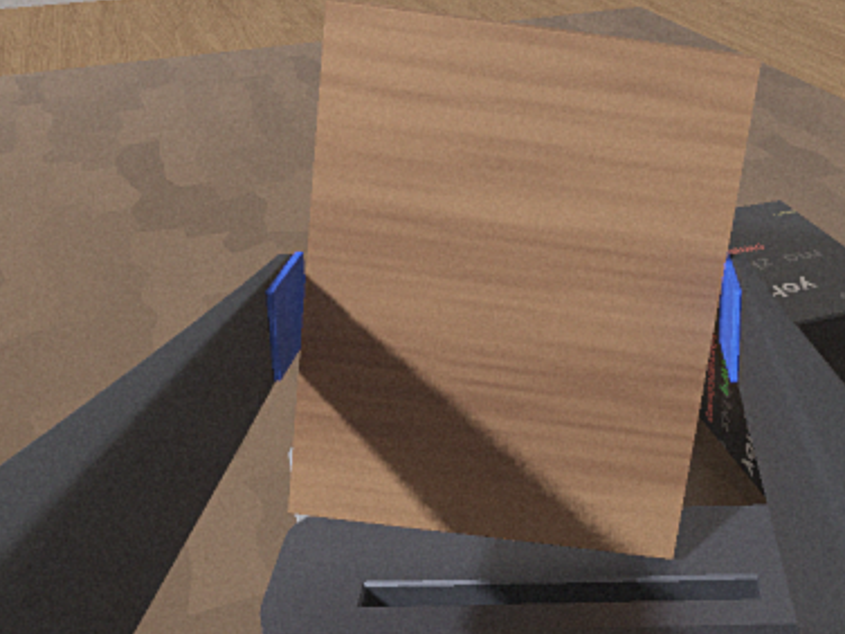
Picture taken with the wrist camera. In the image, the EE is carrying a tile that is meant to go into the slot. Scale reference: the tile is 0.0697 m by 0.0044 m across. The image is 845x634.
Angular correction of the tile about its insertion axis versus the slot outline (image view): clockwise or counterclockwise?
counterclockwise
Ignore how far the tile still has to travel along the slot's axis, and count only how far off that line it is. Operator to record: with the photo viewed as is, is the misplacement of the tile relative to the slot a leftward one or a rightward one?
Leftward
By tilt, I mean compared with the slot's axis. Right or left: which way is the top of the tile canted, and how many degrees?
Right, 8 degrees
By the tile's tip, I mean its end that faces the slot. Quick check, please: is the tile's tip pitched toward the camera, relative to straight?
Yes
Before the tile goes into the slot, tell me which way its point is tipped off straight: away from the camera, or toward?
Toward
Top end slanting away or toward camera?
away
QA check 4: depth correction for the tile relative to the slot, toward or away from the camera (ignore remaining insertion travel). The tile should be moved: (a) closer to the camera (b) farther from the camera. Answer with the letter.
a
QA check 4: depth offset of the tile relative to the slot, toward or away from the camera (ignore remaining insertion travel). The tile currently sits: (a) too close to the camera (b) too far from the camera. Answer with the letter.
b
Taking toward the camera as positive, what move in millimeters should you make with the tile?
9 mm
